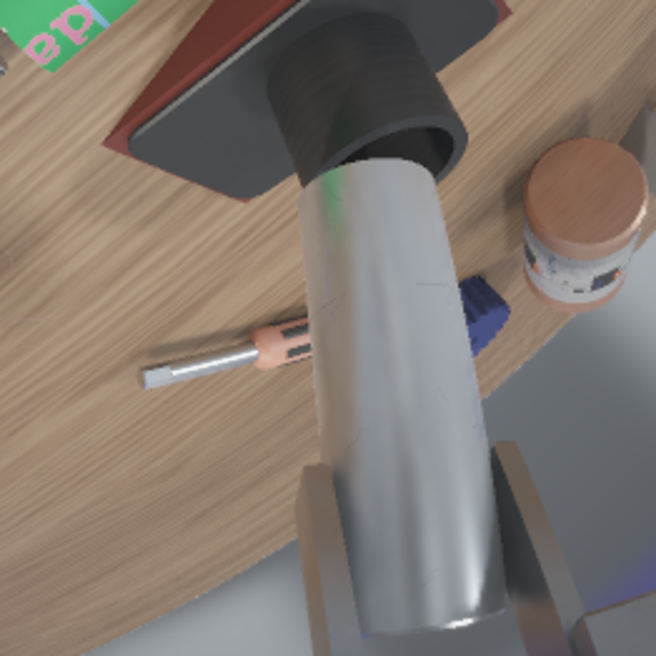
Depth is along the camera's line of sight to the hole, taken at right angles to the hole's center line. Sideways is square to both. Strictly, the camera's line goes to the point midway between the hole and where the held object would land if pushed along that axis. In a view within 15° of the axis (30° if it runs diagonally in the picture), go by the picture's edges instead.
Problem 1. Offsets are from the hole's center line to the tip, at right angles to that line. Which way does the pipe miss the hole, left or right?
left
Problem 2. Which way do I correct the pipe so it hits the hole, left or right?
right
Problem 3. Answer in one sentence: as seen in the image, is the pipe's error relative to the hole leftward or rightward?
Its error is leftward.
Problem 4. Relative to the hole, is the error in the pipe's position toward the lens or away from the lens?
Toward the lens
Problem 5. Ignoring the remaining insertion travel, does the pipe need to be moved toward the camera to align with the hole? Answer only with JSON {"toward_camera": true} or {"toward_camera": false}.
{"toward_camera": false}
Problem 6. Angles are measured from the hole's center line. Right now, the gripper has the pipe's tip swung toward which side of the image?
Right
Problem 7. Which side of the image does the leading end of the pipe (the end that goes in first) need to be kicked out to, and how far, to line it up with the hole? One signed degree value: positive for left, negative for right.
11°
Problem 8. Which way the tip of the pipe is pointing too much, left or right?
It points too much to the right.
